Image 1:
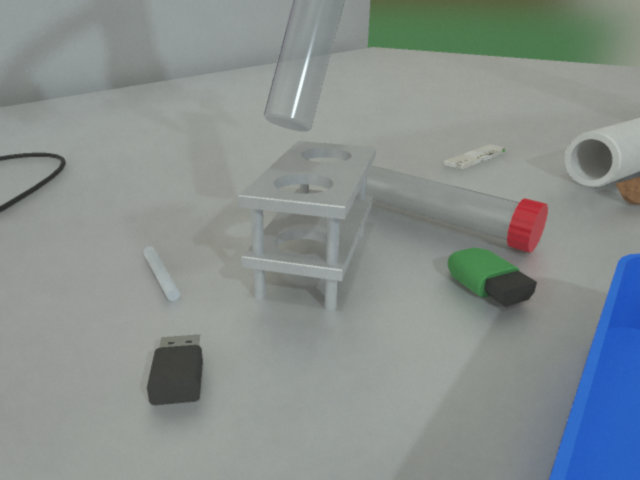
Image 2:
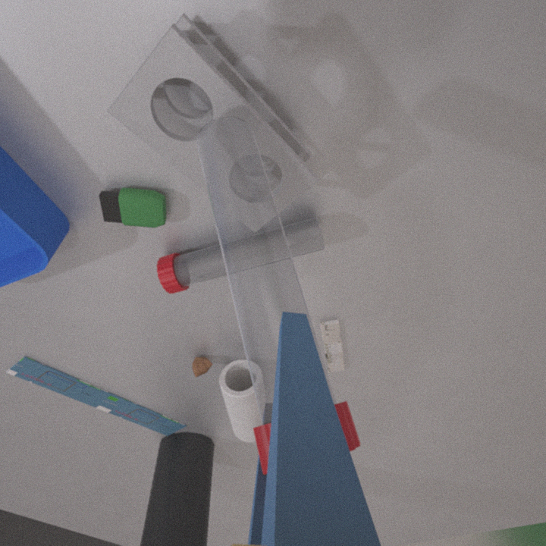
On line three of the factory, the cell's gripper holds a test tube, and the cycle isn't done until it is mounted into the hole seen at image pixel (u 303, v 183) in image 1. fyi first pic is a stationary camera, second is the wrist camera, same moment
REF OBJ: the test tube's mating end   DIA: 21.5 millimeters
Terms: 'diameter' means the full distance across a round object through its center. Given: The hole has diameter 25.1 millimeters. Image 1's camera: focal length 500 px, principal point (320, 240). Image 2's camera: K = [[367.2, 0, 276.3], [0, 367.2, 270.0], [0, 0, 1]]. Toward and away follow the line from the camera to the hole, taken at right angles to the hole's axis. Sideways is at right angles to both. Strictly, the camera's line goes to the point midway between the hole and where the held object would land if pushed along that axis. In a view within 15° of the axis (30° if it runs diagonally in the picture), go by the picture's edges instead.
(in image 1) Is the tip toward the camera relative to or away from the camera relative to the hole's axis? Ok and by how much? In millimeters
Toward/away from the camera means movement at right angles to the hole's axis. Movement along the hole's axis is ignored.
away, 17 mm

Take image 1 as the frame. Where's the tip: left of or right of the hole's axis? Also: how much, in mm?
left, 7 mm

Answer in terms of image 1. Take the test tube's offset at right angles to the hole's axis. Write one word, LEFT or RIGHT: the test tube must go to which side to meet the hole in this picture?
RIGHT

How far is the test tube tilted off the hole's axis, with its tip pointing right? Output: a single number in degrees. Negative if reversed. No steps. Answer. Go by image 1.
-15

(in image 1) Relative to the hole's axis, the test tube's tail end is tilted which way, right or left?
right

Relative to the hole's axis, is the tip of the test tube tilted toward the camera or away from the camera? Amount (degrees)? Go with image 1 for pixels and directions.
toward, 25°

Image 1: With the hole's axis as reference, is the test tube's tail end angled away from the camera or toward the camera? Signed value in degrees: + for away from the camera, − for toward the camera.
25

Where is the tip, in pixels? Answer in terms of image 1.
(287, 124)

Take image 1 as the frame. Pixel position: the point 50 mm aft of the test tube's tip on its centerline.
(316, 11)

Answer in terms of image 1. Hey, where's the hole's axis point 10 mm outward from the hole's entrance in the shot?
(303, 159)

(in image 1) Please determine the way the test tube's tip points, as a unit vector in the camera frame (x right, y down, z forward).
[-0.25, 0.97, 0.01]

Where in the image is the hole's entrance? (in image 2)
(182, 111)

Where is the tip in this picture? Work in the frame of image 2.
(224, 137)

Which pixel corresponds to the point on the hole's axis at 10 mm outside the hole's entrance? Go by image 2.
(178, 120)

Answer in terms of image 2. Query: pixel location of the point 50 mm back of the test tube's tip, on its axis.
(256, 255)

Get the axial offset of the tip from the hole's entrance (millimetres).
21 mm

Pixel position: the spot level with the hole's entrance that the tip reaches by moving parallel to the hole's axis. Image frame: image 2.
(227, 118)

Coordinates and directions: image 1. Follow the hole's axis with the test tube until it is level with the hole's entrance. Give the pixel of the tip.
(287, 170)
